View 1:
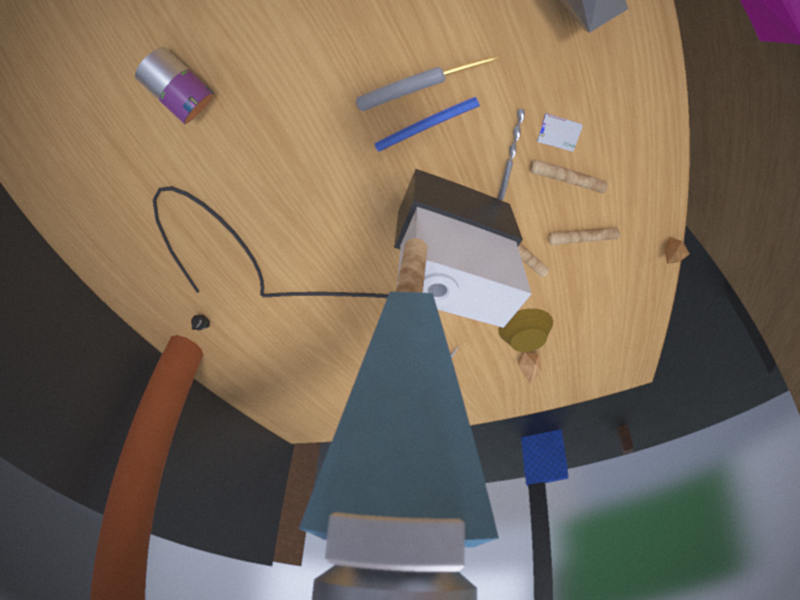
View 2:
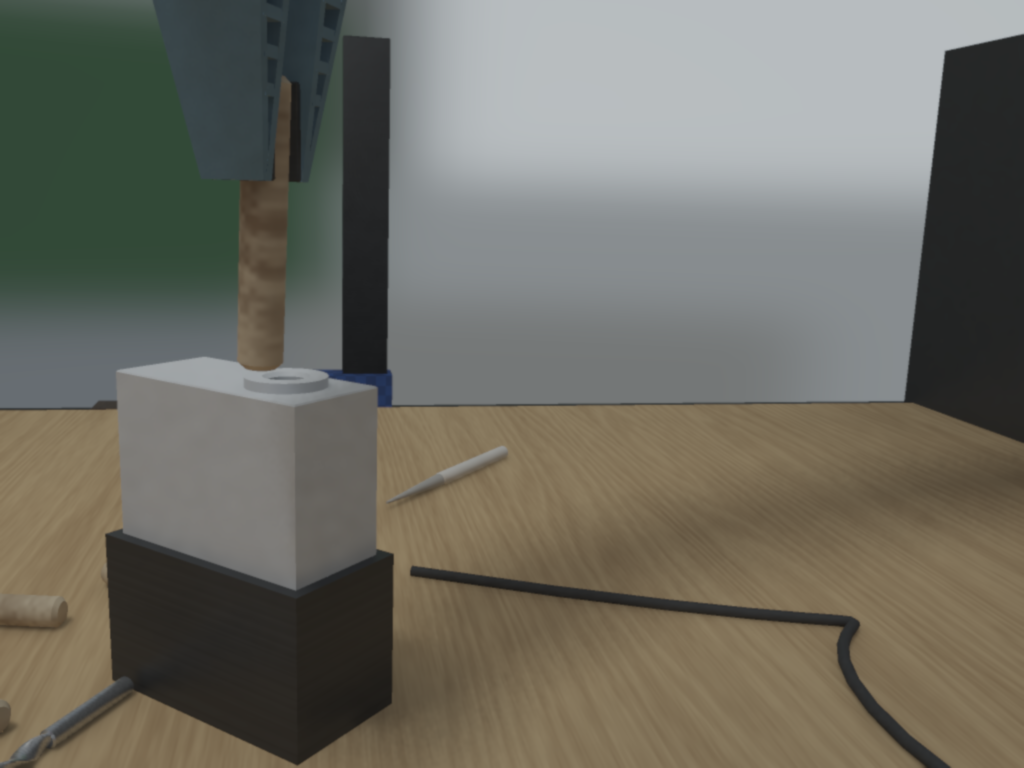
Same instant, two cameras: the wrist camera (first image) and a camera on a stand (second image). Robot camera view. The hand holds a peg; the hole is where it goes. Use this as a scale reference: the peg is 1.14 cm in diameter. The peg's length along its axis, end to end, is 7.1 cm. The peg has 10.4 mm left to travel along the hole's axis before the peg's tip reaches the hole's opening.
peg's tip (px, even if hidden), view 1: x=416, y=245
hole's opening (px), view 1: x=437, y=292
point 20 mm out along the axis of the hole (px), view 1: x=438, y=317
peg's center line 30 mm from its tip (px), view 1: x=410, y=286
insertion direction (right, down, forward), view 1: [0.06, -0.72, 0.69]
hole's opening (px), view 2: x=286, y=375
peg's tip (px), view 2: x=260, y=367
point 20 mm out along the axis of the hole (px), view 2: x=285, y=309
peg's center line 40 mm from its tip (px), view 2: x=263, y=207
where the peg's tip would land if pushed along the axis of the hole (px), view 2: x=260, y=407
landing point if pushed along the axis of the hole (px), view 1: x=416, y=233
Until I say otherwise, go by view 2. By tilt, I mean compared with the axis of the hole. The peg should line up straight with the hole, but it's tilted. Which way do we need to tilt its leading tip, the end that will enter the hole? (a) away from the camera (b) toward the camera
b
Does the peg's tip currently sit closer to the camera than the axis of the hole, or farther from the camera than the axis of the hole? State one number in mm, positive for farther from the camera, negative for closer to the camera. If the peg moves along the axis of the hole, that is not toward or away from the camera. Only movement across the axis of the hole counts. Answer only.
-43
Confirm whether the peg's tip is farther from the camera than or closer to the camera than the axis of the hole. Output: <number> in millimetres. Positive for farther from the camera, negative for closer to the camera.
-43
